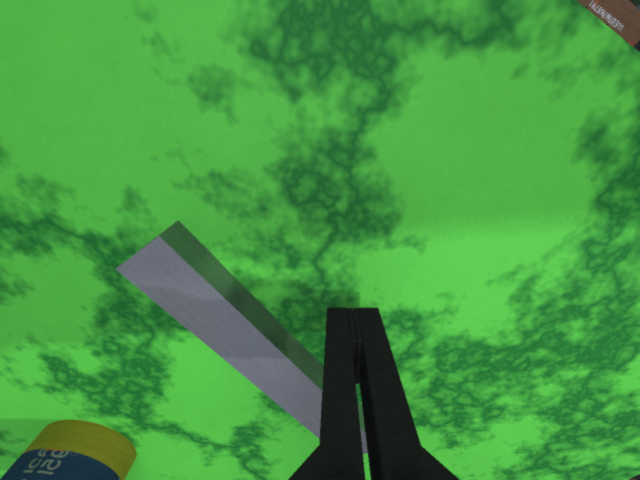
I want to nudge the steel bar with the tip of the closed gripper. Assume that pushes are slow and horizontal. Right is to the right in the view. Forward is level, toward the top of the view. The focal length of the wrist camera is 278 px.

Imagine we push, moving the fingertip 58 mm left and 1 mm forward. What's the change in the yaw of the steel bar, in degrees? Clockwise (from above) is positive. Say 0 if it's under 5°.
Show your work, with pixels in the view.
The push goes from [351, 328] to [208, 325].
In the view, it goes mostly left.
The center of mass is at [277, 363]. Projected to the push's height, it's at [276, 368].
The push's line passes above the center of mass.
Pushing left, above the center of mass, turns it counterclockwise.
Answer: -21
